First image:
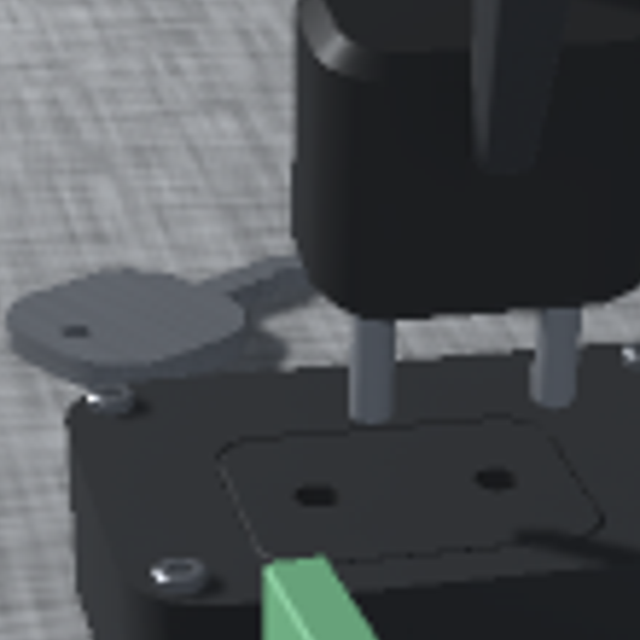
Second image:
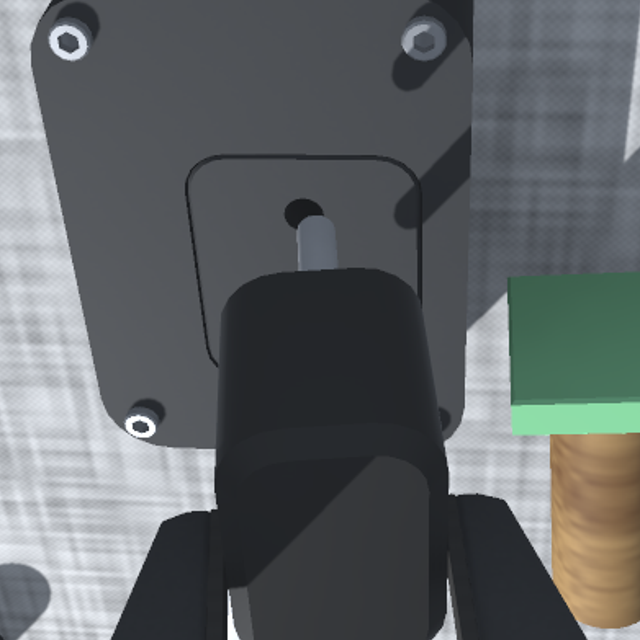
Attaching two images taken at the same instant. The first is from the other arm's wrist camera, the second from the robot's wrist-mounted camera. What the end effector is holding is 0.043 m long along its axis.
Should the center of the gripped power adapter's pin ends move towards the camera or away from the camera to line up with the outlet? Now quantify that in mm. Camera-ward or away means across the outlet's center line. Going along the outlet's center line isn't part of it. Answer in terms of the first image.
away, 1.3 mm
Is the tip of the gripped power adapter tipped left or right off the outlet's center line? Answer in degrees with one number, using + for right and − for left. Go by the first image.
-2
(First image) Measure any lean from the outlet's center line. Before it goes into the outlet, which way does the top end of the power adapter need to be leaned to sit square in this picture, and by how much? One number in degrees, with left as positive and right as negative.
2°
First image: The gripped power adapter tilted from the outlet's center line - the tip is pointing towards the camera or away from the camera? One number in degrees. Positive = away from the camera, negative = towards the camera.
7
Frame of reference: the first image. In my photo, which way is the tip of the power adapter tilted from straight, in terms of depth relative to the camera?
Away from the camera
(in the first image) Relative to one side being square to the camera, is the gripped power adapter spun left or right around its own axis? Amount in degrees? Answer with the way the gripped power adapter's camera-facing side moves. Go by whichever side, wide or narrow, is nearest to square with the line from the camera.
right, 17°
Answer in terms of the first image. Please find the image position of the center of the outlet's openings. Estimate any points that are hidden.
(408, 487)
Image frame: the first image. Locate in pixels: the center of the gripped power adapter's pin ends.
(462, 407)
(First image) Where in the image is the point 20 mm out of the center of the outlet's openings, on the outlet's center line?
(410, 305)
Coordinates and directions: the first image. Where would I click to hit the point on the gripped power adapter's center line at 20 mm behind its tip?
(473, 229)
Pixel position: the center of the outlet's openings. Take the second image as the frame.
(308, 276)
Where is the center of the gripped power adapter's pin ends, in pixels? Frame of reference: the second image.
(319, 293)
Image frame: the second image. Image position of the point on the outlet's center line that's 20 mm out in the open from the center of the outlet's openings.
(290, 378)
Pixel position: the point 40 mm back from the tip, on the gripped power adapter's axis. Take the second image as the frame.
(335, 546)
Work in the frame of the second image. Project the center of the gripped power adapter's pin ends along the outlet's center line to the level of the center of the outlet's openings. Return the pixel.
(327, 245)
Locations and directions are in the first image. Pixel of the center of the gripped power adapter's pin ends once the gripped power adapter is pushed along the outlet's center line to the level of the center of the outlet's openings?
(460, 495)
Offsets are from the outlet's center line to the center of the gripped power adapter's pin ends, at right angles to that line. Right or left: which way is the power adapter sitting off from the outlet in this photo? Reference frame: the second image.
right
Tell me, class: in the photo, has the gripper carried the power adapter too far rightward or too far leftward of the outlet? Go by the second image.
It has carried it too far rightward.
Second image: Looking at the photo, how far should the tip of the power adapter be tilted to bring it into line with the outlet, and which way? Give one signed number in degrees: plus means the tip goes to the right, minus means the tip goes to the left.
8°
